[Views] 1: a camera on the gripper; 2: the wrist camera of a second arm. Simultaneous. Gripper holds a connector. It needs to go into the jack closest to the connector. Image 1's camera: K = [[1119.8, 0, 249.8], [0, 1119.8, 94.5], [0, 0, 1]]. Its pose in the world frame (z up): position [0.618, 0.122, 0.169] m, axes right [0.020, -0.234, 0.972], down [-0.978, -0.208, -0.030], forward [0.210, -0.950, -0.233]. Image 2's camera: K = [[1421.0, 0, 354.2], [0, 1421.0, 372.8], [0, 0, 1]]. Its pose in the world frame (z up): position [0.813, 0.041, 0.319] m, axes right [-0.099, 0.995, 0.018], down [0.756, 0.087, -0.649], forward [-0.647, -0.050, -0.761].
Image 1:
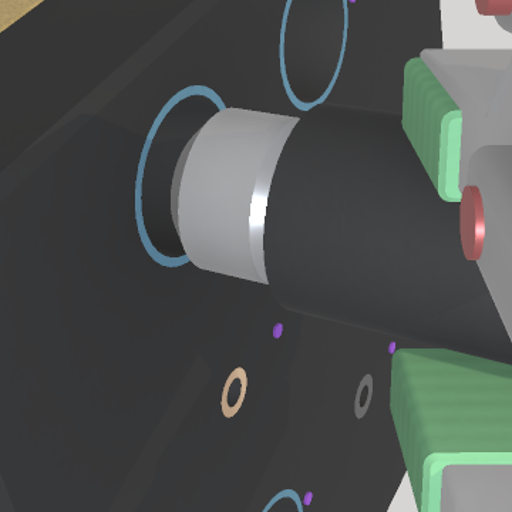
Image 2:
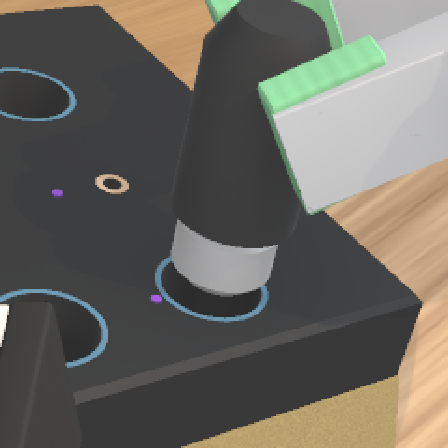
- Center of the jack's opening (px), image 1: (187, 176)
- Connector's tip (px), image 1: (201, 184)
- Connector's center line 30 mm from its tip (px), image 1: (457, 234)
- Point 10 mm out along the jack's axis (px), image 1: (264, 190)
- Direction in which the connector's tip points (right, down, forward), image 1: [-0.87, -0.13, 0.47]
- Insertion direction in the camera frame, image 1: [-0.87, -0.13, 0.47]
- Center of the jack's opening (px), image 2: (211, 285)
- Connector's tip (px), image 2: (217, 274)
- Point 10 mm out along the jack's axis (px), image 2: (222, 241)
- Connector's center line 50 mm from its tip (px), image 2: (279, 25)
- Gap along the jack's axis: 2.4 mm
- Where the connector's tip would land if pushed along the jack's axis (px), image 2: (215, 284)
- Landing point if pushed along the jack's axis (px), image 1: (183, 181)

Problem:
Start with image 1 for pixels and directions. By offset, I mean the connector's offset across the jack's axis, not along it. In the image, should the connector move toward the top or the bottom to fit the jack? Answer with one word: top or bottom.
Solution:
top

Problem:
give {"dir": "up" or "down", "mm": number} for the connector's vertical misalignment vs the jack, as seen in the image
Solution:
{"dir": "down", "mm": 0.7}

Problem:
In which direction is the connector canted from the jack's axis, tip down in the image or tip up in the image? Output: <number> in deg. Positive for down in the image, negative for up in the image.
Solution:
0
